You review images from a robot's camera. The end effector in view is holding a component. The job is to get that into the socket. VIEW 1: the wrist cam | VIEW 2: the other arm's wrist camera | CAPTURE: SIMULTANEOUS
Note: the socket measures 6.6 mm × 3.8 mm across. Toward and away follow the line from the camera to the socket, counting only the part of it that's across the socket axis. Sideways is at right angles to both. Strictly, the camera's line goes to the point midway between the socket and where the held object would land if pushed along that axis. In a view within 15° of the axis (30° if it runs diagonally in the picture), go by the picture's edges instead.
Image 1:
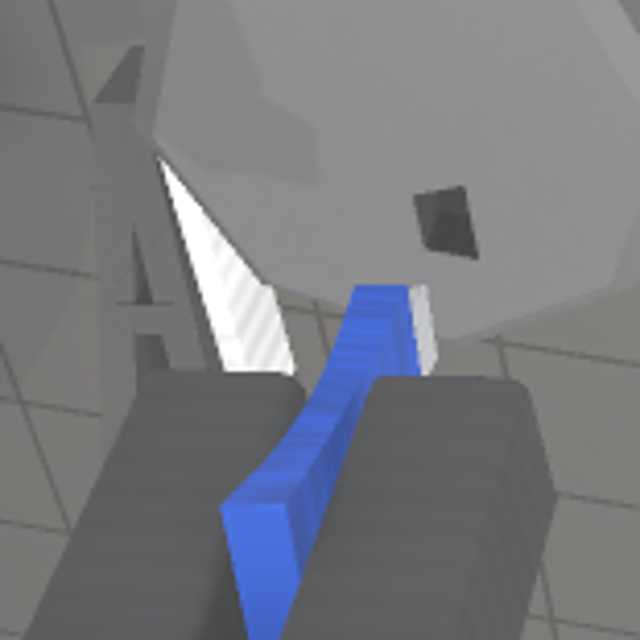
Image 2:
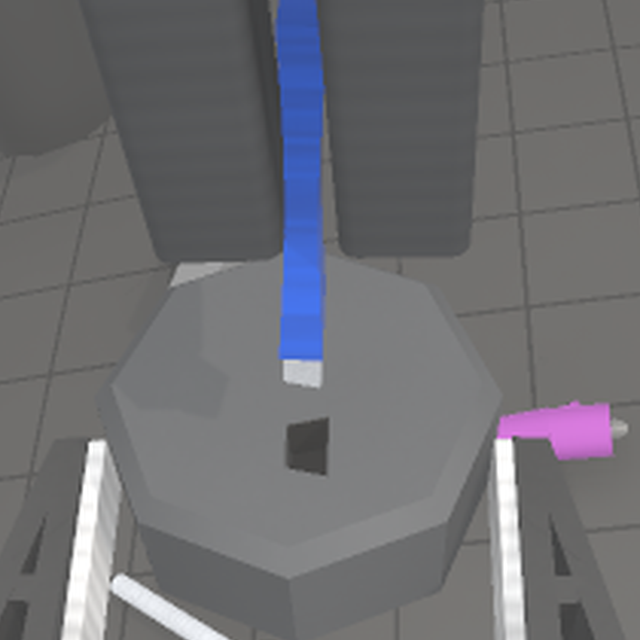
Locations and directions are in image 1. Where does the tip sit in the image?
x=409, y=320
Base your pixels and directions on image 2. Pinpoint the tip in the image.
x=303, y=366
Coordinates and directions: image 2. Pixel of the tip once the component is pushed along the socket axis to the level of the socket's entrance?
x=309, y=446
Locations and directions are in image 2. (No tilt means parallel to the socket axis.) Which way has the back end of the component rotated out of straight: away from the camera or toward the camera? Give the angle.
Away from the camera, 11°
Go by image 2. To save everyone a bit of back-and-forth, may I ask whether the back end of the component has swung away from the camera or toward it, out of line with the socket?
Away
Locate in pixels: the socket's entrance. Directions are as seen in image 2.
x=306, y=445
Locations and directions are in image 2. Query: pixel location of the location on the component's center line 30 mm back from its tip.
x=304, y=47
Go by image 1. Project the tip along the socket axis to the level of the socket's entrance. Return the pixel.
x=448, y=223
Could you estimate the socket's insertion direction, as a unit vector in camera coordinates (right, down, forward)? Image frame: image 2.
[0.00, 0.51, 0.86]
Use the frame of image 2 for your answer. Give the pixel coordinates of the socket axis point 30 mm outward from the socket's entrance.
x=287, y=218
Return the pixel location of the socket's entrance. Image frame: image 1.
x=445, y=223
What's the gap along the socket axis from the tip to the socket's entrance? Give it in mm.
12 mm
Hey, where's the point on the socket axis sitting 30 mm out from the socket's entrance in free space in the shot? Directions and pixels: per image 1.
x=336, y=487
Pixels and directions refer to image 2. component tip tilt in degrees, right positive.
-3
